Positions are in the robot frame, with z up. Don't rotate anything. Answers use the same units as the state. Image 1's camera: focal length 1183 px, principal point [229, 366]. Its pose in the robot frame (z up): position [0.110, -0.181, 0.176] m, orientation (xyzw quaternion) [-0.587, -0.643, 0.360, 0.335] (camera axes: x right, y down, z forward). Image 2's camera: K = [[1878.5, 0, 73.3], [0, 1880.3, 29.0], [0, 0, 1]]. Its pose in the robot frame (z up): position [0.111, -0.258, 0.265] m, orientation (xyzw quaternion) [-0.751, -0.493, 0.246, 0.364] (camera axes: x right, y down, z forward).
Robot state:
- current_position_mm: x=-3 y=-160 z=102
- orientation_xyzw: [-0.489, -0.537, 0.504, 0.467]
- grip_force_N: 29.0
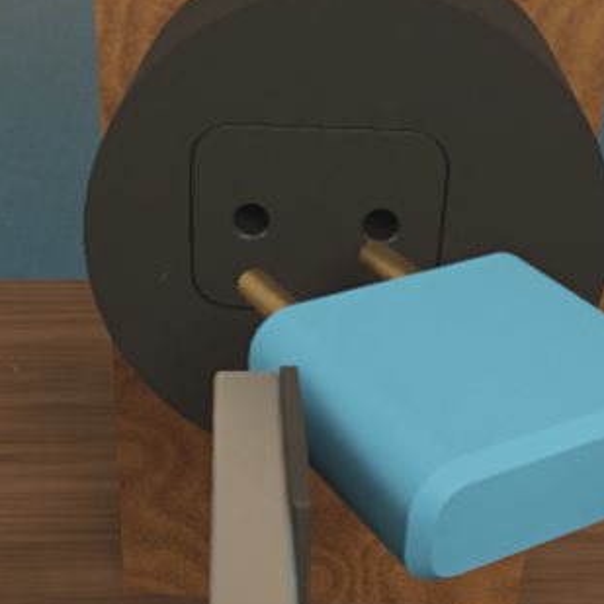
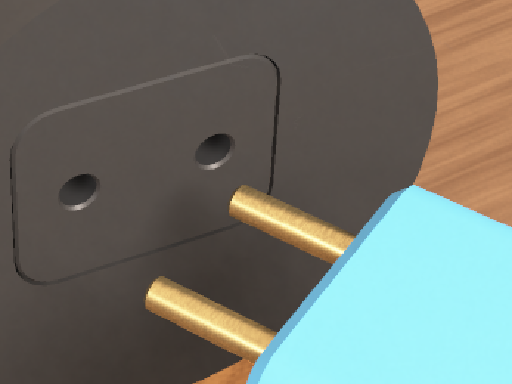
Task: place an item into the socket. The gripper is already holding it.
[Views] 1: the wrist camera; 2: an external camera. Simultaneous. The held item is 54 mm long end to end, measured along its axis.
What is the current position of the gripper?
x=-3 y=-160 z=102
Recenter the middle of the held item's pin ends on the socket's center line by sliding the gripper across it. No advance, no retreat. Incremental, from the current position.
x=0 y=0 z=0
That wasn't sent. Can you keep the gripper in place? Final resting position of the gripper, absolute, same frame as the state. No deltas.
x=-3 y=-160 z=102
